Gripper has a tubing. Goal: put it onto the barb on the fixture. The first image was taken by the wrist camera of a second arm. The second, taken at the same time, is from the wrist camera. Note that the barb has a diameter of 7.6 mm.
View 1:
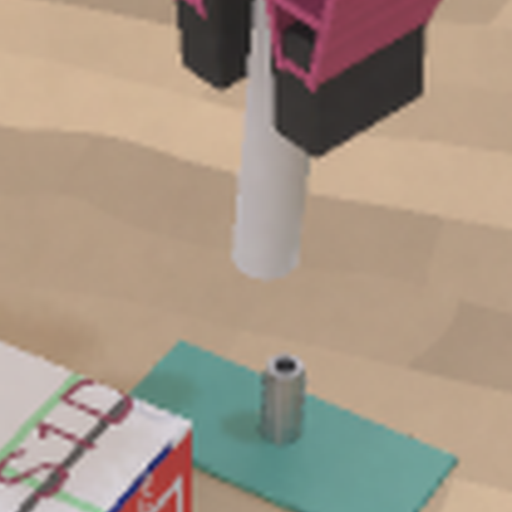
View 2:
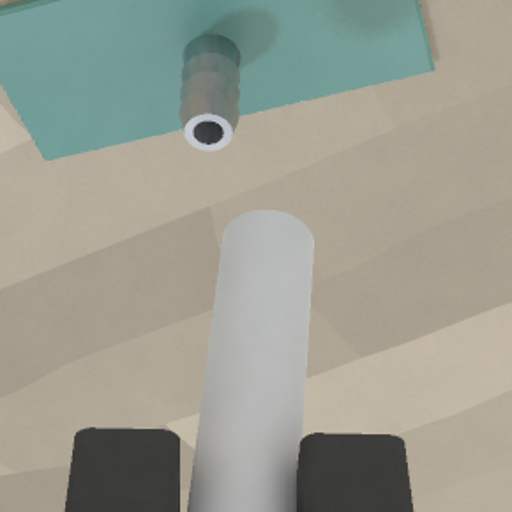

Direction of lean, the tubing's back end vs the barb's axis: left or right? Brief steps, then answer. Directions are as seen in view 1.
Leading end at (264, 258)
20 mm back along its center line: (276, 154)
If it were straight, that would be at (270, 149)
The difference has a component of 6.6 px right
At about 6.82 px/mm, that's 6.6 / 6.82 = 1.0 mm
Its back end leans asin(1.0 / 20) = 3° that way, so its leading end points left
Answer: right
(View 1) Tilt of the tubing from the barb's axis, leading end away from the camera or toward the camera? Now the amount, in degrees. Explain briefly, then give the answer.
If it were straight, the tubing would be seen about 52° from end-on
It's seen about 48° from end-on
Its back end leans 52 - 48 = 4° toward the camera, so its leading end points away from the camera
Answer: away, 4 deg
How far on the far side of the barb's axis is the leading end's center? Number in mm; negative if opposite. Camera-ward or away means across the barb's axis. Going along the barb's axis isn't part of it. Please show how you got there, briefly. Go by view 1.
View 1: leading end at (264, 258), barb at (285, 365)
View 2: leading end at (268, 240), barb at (208, 132)
Let g be the gap along the axis, d the offset away from view 1's camera, and s the offset to the right in view 1
s ≈ -4.2 mm
In view 1 it looks 16.5 mm out along the axis: 0.74 g + 0.67 d + 0.01 s = 16.5
In view 2 it looks 7.3 mm across the axis (right is positive): 0.75 d - 0.66 s = 7.3
Solving: g = 16.9 mm, d = 6.0 mm
Answer: 6.0
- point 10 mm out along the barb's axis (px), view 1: (288, 318)
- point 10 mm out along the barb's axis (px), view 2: (205, 190)
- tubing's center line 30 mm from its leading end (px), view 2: (247, 464)
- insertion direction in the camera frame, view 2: [0.01, -0.75, 0.66]
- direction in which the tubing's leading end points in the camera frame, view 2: [0.09, -0.75, 0.66]
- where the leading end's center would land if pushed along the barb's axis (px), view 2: (267, 141)
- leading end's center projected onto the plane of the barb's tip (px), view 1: (261, 340)
